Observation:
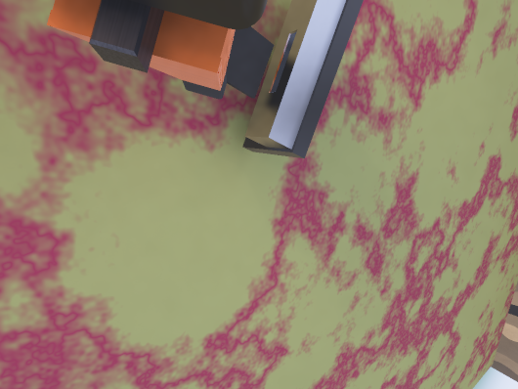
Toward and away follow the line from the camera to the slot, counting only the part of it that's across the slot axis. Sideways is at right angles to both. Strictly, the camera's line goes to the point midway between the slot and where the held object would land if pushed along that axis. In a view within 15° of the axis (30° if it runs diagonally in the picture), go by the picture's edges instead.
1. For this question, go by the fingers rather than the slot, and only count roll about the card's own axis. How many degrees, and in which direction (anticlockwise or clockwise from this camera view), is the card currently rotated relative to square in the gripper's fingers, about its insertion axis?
9°, clockwise
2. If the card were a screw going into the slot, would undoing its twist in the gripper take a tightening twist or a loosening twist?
It would take a loosening twist of 9 degrees.
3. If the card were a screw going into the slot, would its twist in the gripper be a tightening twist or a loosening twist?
It would be a tightening twist of 9 degrees.
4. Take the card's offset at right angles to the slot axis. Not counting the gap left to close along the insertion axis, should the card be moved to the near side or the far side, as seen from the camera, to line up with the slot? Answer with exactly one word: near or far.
near
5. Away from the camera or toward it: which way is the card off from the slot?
away
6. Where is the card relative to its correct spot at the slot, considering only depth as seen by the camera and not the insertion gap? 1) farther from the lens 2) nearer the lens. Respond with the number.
1
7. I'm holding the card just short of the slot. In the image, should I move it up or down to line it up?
up
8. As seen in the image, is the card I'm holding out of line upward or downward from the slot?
downward
